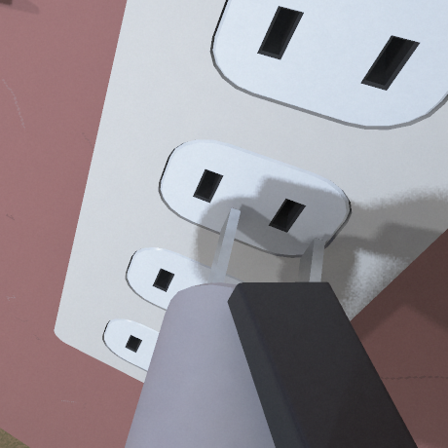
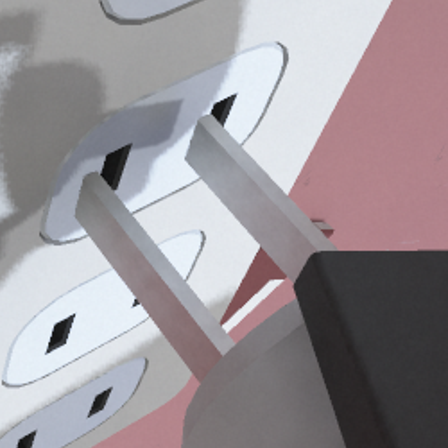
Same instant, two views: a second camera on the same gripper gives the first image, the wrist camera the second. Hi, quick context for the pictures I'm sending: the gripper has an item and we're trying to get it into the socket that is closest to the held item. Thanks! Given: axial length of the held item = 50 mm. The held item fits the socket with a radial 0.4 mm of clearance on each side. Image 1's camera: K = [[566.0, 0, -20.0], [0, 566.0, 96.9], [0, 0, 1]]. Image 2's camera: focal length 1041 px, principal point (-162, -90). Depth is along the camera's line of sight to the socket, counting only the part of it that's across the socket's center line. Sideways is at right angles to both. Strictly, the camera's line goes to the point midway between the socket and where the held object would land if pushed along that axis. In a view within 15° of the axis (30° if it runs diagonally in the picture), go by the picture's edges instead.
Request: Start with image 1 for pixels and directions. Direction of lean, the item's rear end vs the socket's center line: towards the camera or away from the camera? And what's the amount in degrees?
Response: 0 degrees
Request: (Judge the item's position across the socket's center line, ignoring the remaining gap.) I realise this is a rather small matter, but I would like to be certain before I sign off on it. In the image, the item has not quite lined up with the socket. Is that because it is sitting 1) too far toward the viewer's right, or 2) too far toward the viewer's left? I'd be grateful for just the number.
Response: 1
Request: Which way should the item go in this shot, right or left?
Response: It should go left.
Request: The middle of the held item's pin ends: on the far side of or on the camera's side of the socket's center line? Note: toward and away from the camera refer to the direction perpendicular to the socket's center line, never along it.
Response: Far side
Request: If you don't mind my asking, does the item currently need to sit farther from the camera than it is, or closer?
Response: closer
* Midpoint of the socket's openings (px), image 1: (246, 200)
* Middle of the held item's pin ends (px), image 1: (270, 233)
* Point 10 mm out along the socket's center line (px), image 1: (235, 247)
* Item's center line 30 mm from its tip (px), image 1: (239, 406)
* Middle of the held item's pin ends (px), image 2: (140, 162)
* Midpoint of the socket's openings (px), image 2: (165, 146)
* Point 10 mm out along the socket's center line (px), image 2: (238, 230)
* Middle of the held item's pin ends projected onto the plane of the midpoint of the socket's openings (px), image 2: (127, 147)
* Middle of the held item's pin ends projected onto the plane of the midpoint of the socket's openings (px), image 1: (272, 224)
